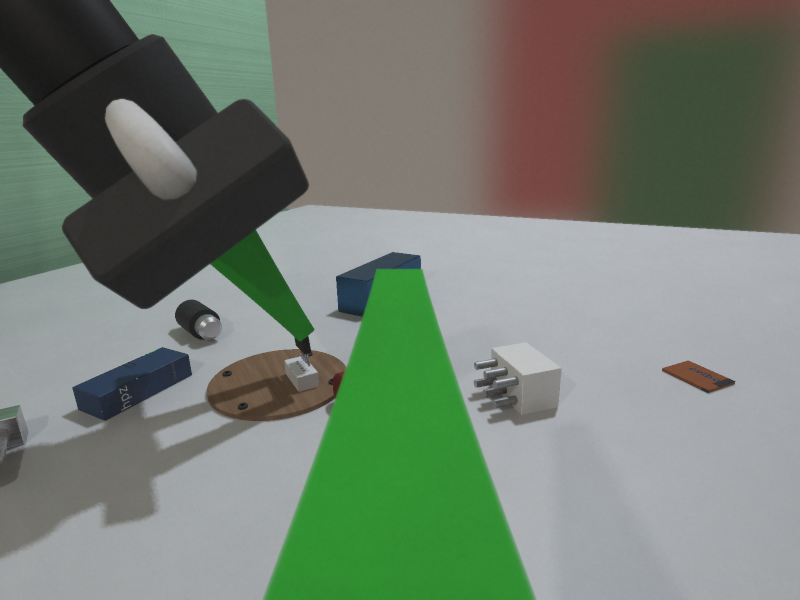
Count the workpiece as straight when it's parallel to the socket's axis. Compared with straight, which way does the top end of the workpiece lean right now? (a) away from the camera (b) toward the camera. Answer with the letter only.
a
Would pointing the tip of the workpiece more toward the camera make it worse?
Yes
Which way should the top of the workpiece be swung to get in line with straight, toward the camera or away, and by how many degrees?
Toward the camera, 4°
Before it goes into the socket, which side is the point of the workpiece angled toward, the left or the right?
It's angled toward the right.
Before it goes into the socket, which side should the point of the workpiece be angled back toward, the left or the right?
It should be angled back toward the left.
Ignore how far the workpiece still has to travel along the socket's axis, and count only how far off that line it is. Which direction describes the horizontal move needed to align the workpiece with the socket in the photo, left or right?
Left
